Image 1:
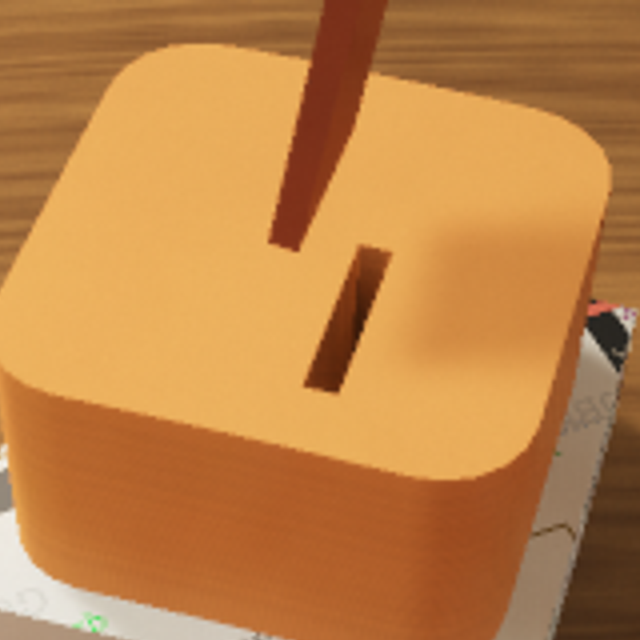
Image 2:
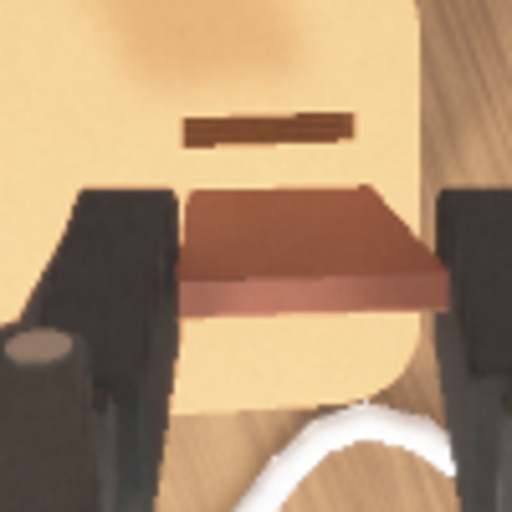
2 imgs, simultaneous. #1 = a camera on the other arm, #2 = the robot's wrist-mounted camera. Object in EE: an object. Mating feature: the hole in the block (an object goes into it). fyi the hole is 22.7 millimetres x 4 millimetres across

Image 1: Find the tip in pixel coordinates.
(312, 185)

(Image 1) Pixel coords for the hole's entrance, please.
(349, 317)

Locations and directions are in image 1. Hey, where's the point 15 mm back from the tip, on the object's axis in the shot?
(339, 74)

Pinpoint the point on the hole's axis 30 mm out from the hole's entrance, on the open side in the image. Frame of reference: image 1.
(359, 111)

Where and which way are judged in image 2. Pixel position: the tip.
(279, 201)

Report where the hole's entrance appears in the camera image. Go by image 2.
(270, 129)

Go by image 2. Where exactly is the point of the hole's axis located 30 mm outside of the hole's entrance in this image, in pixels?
(301, 186)

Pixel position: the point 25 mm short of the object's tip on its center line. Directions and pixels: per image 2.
(289, 228)

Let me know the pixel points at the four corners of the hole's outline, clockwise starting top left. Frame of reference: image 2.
(181, 118), (356, 111), (356, 141), (182, 148)

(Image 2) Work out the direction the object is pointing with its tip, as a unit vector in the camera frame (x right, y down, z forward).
[-0.06, 0.01, 1.00]

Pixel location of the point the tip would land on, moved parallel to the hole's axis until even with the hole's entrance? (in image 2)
(263, 166)

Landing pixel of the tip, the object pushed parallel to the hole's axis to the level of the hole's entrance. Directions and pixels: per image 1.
(308, 301)

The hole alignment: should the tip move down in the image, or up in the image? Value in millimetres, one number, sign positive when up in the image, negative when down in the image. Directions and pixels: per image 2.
5

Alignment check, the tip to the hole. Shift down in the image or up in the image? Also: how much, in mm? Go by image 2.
5 mm up

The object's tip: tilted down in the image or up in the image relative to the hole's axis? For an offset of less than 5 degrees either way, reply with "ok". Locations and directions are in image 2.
Down

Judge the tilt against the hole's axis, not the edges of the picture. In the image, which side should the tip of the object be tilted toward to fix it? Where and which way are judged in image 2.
Left

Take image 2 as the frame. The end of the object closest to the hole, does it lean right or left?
It leans right.

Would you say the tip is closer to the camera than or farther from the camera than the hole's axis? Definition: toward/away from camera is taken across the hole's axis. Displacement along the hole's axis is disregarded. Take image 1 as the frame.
Farther

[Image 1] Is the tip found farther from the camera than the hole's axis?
Yes

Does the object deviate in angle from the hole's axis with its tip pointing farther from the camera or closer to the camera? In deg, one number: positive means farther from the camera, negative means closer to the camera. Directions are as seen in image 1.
-2

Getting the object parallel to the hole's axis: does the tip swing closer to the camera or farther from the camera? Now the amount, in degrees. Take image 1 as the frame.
2 degrees farther
